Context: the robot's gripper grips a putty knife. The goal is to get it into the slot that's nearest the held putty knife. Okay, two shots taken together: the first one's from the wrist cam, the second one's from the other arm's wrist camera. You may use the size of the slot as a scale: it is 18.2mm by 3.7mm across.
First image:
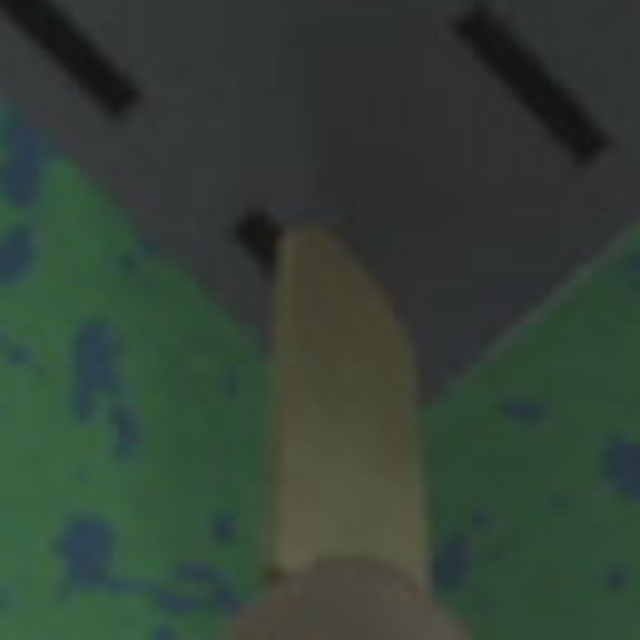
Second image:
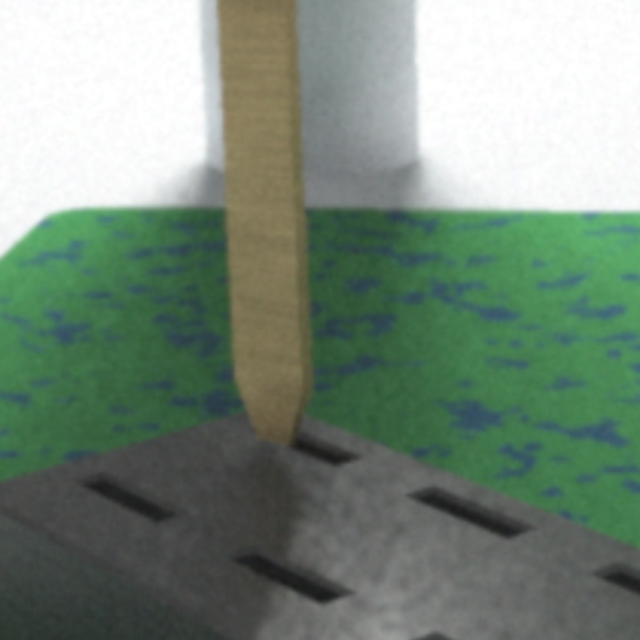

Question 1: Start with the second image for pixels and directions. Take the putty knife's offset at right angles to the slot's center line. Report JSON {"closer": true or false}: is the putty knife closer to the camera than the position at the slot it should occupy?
{"closer": true}
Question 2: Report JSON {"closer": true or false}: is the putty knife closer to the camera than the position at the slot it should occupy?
{"closer": true}
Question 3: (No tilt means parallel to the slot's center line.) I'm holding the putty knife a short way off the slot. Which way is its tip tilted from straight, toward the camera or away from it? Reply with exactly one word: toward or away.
toward
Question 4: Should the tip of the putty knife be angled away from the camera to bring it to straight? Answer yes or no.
yes
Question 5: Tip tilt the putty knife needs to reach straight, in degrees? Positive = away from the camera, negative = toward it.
+9°
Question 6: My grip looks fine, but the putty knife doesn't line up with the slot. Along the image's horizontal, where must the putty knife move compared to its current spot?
To the right of it.
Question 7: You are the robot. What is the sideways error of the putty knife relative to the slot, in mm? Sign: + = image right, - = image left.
-4.0 mm
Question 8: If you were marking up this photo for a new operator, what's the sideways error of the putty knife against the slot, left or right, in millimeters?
Left, 4.0 mm
